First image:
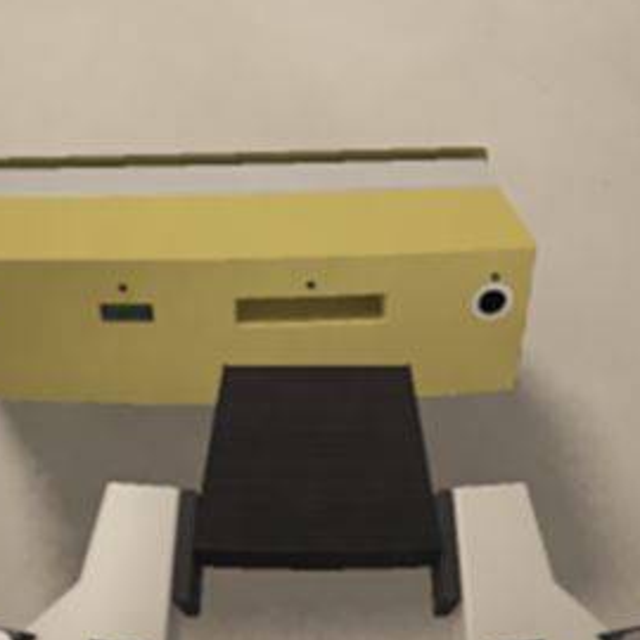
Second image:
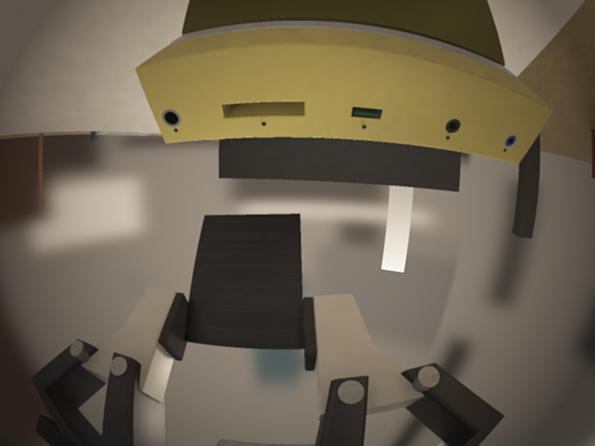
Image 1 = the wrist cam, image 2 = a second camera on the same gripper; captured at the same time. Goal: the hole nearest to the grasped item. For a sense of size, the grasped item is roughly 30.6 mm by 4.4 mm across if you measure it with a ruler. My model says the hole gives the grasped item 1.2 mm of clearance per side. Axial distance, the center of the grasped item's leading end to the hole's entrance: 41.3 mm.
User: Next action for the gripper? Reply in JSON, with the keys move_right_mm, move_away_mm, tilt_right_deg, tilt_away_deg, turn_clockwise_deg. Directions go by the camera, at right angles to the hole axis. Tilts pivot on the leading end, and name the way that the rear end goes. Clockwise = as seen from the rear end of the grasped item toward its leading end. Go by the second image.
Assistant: {"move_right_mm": -4.8, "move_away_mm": -12.9, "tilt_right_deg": -3, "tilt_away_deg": 1, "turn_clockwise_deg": 0}
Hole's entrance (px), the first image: x=310, y=310
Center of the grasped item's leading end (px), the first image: x=316, y=375
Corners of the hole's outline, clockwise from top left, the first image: x=235, y=299, x=385, y=294, x=384, y=320, x=236, y=325
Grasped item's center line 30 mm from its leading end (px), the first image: x=316, y=509
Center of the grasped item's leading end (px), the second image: x=251, y=217
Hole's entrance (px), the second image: x=262, y=109
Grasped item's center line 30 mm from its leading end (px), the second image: x=244, y=314
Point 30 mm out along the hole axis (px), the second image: x=247, y=160
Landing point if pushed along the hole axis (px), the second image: x=267, y=137
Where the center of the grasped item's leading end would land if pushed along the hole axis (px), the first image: x=306, y=256
